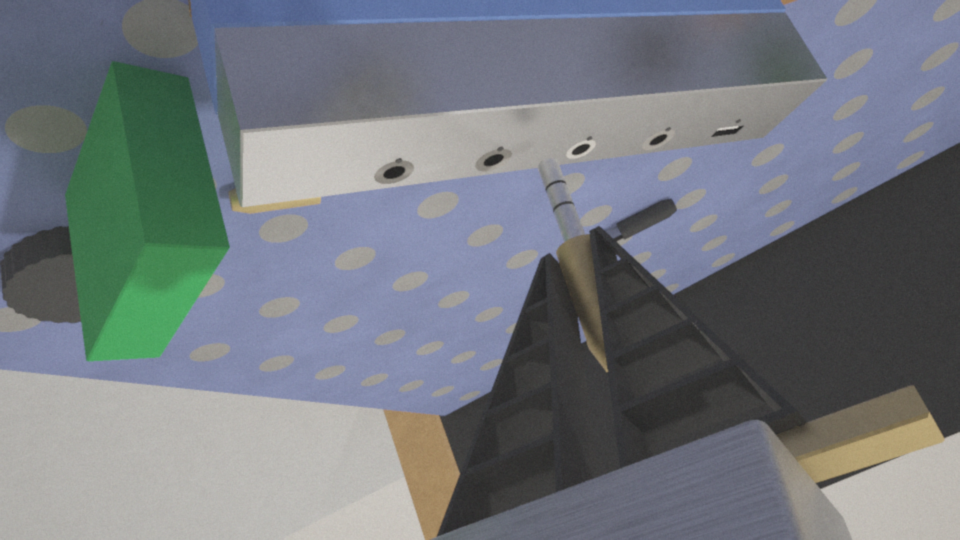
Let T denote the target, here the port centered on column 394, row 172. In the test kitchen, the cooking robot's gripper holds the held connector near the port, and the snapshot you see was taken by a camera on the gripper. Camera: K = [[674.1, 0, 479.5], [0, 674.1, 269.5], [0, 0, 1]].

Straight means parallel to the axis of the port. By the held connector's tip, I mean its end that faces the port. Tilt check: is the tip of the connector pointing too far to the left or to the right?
right
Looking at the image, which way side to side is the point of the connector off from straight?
Right
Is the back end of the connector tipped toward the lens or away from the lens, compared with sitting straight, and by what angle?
Toward the lens, 8°
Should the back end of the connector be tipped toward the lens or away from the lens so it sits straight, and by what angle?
Away from the lens, 8°
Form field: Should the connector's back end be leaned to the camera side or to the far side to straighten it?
The back end should be leaned 8° to the far side.
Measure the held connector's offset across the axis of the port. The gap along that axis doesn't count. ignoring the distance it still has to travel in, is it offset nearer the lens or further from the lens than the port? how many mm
further from the lens, 13.3 mm
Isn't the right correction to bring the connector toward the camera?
Yes
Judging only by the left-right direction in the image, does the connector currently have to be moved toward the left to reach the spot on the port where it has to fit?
Yes
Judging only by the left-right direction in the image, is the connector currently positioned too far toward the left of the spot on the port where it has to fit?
No
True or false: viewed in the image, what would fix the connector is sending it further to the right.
False
